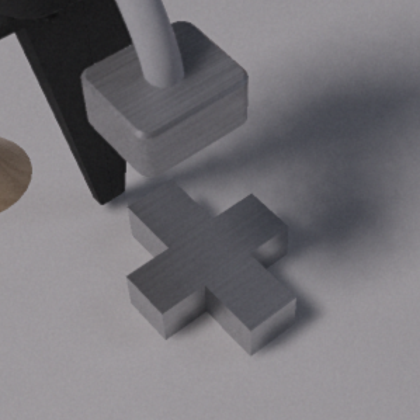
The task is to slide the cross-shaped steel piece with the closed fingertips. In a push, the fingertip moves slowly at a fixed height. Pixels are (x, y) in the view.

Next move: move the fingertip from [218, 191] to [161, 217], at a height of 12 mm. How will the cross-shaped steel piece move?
It slides, and turns counterclockwise by about 25° (seen from above).

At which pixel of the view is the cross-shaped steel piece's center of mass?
[209, 264]

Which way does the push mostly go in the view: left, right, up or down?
left
